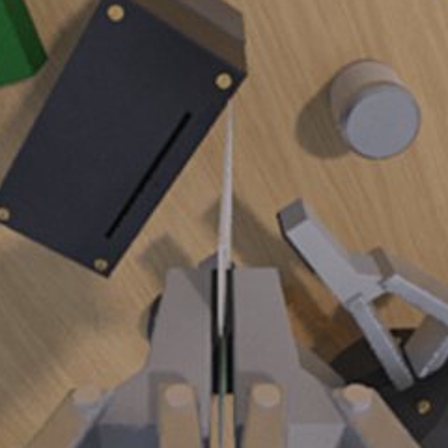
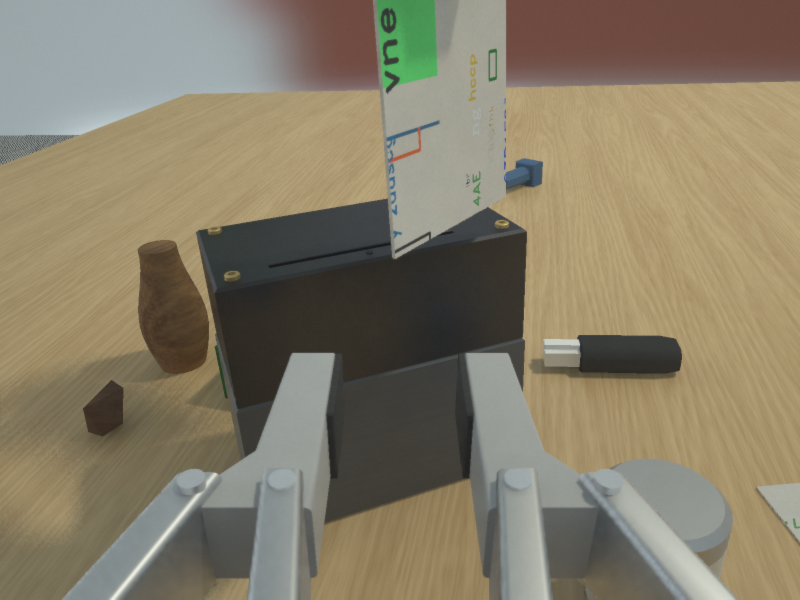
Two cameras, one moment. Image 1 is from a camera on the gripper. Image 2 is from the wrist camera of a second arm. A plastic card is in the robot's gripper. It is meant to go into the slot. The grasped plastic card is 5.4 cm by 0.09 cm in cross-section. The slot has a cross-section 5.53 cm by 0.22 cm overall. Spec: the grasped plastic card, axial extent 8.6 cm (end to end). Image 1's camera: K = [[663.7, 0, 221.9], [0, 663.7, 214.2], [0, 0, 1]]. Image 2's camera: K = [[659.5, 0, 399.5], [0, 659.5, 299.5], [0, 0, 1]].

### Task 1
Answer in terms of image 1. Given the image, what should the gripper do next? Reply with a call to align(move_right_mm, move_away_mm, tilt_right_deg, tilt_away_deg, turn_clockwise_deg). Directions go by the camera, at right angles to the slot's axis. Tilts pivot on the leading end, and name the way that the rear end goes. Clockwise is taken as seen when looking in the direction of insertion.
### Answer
align(-27.1, 7.5, 2, 1, 33)
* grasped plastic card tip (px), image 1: (229, 181)
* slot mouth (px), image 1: (146, 178)
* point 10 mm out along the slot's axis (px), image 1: (143, 192)
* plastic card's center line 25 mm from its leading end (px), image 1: (227, 218)
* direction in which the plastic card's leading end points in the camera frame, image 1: [0.03, -0.47, 0.88]
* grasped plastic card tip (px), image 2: (455, 224)
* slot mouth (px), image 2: (365, 248)
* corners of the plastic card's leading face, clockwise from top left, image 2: (395, 256), (500, 198), (503, 198), (399, 257)
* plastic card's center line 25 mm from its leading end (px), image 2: (452, 127)
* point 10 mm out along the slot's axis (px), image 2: (362, 214)
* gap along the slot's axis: 1.06 cm
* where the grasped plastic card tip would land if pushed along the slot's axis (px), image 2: (455, 262)
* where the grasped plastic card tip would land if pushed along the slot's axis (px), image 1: (229, 167)
